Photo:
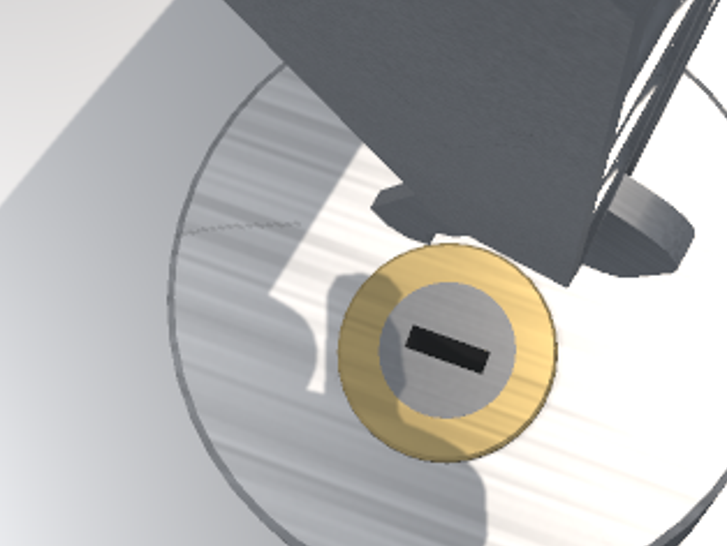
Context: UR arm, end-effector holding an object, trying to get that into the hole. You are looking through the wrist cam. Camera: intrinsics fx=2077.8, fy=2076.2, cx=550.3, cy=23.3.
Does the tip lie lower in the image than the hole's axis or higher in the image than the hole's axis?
Higher
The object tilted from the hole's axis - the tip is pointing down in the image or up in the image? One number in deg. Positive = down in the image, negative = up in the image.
-9.8
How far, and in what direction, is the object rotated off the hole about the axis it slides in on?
8.8 degrees clockwise
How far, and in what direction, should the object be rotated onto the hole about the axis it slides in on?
8.8 degrees counterclockwise
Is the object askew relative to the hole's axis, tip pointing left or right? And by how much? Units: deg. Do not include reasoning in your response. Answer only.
Left, 17.6°
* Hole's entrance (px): (447, 349)
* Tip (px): (402, 222)
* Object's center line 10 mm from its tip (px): (428, 216)
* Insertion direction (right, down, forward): [-0.01, 0.33, 0.94]
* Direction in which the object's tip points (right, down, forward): [-0.31, 0.15, 0.94]
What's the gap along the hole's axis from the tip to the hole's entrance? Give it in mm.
Unclear when looking along the axis: roughly 8 to 31 mm. A look from the side would settle it.
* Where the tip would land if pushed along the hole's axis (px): (408, 250)
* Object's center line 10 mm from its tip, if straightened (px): (396, 196)
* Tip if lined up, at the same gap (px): (443, 326)
